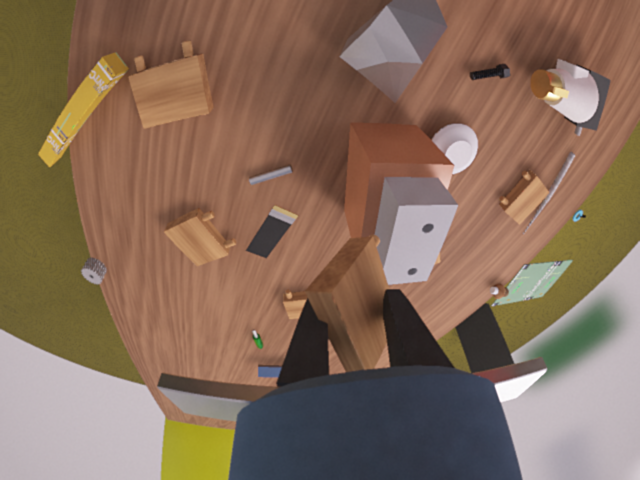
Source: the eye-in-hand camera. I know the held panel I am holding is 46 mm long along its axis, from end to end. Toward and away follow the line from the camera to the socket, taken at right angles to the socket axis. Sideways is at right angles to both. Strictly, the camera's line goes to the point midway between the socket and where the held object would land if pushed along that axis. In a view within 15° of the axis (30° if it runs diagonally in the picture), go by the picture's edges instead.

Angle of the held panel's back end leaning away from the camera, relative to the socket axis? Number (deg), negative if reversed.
-24

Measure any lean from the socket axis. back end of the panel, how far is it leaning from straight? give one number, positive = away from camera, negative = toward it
-24°

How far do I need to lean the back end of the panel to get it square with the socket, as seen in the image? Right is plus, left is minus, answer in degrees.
27°

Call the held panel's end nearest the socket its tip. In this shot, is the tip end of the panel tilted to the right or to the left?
It's tilted to the right.

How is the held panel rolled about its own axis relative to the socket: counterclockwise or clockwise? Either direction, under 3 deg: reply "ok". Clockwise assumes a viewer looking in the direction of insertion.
Counterclockwise

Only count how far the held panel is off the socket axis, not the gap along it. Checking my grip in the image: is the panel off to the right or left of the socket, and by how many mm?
Left, 19.5 mm

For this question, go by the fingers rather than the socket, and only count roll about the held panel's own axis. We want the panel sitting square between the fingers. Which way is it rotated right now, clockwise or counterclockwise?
Right now it's rotated counterclockwise, by 24°.

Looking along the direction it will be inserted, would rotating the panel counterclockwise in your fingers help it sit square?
No
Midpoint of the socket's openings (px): (419, 251)
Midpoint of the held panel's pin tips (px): (383, 268)
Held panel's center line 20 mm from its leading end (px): (367, 295)
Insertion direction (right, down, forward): [-0.08, -0.69, 0.72]
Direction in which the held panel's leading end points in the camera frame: [0.50, -0.50, 0.70]
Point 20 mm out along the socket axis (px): (432, 282)
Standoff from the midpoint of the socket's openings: 8.7 mm
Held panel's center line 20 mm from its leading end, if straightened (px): (394, 303)
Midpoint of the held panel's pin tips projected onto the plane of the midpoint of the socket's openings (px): (379, 254)
